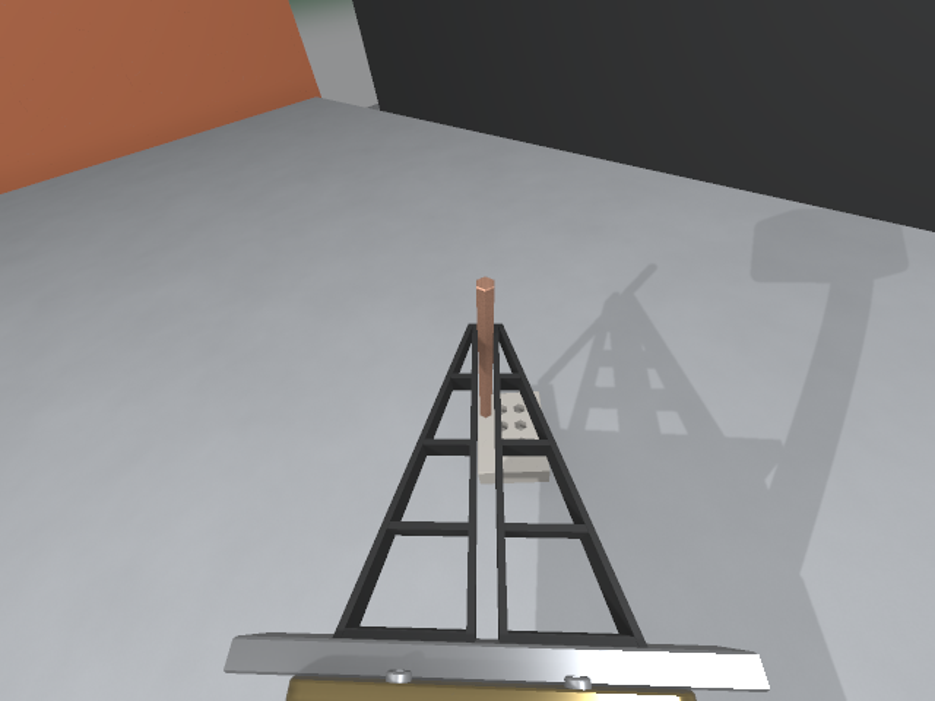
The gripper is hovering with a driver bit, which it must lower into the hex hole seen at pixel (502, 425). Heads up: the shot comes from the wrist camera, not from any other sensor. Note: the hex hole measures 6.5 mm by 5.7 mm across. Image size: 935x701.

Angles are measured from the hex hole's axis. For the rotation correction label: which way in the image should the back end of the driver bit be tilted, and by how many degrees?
Left, 4.2°

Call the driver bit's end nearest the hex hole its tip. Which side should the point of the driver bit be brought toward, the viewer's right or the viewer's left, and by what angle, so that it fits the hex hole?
The viewer's right, 4.2°

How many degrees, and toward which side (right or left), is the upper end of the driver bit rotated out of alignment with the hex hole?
4.2° to the right

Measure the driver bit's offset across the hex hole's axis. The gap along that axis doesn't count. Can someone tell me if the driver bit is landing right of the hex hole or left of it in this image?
It's landing left of it.

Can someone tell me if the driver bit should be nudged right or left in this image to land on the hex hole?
It should be nudged right.

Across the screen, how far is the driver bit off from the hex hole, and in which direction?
7.1 mm to the left

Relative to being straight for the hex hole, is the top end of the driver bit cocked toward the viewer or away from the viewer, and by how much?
Toward the viewer, 9.7°

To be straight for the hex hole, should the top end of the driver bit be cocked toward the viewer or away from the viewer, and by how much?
Away from the viewer, 9.7°

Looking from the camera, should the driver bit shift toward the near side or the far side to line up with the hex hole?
Far side

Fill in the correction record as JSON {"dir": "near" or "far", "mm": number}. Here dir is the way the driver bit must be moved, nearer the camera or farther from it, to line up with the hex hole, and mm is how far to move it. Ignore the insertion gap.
{"dir": "far", "mm": 8.0}

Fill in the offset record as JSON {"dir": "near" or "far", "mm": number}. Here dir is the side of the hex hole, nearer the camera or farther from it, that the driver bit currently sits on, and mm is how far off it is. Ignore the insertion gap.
{"dir": "near", "mm": 8.0}
